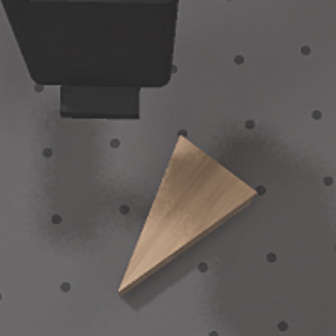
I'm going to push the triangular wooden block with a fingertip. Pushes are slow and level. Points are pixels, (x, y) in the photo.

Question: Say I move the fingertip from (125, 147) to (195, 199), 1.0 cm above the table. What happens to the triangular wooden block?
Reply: It slides, and turns clockwise by about 30° (seen from above).
